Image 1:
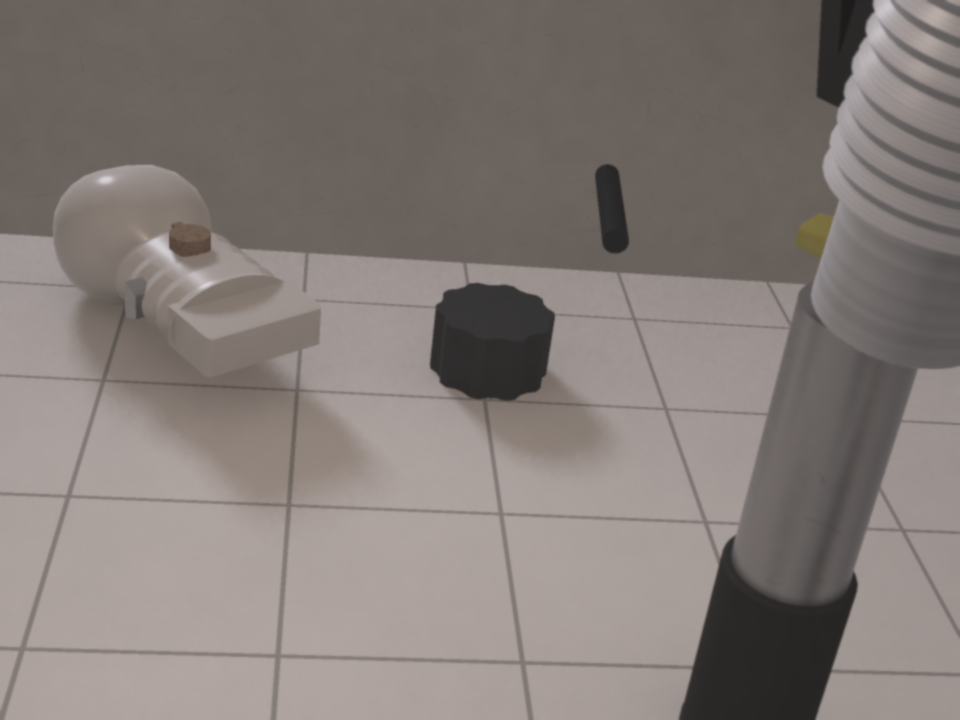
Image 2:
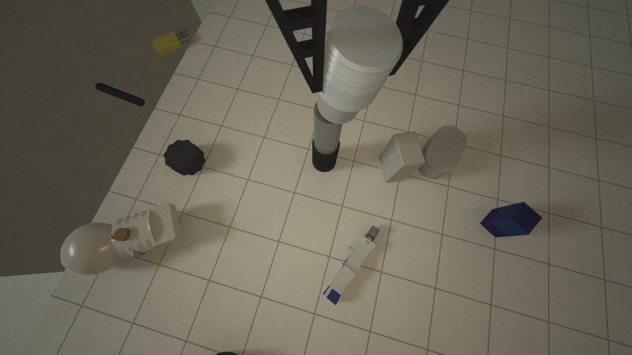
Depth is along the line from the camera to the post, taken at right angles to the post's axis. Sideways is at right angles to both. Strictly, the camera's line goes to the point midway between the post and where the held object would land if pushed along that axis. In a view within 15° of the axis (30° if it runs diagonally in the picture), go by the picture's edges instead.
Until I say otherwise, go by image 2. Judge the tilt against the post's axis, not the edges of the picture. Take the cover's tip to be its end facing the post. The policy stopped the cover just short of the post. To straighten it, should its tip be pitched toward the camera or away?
Its tip should be pitched toward the camera.
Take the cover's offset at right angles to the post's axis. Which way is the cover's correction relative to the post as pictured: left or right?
Left
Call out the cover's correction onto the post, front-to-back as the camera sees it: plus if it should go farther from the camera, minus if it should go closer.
-2.8 mm
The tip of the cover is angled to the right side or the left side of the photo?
It is angled to the left side.
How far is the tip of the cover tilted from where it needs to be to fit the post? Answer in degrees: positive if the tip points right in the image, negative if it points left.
-7°
